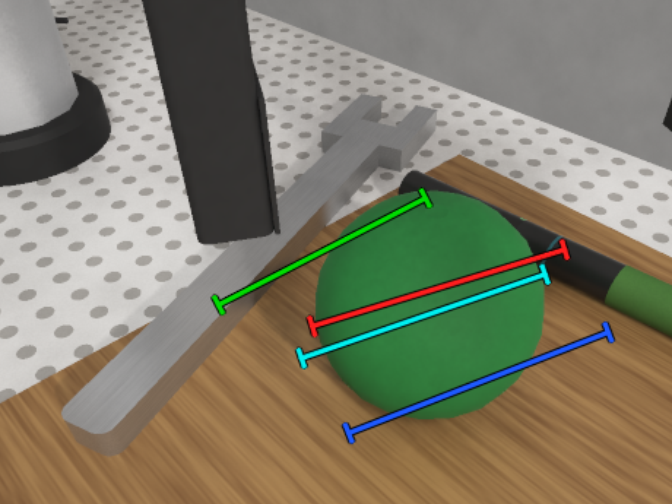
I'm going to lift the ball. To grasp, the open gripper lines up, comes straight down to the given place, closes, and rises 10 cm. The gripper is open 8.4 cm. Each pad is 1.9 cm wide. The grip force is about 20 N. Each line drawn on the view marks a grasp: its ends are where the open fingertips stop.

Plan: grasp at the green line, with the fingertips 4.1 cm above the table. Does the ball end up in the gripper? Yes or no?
No
